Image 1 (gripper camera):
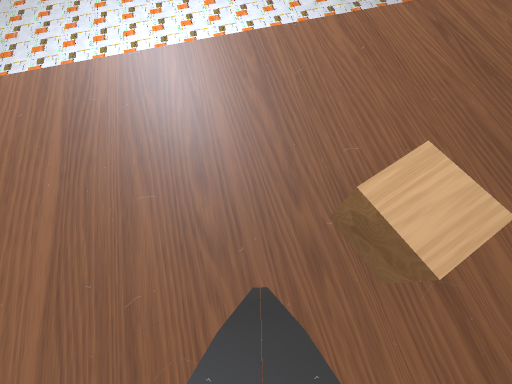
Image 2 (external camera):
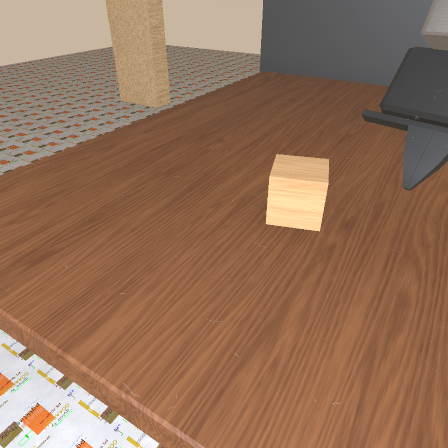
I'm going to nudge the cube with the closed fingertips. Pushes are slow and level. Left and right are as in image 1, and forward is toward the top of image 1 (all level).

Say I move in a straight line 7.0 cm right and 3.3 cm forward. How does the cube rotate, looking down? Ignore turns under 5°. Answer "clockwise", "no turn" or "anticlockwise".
no turn

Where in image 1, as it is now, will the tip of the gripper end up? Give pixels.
(404, 216)

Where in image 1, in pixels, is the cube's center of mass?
(403, 217)

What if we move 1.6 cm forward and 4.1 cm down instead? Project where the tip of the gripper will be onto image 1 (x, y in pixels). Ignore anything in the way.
(260, 262)
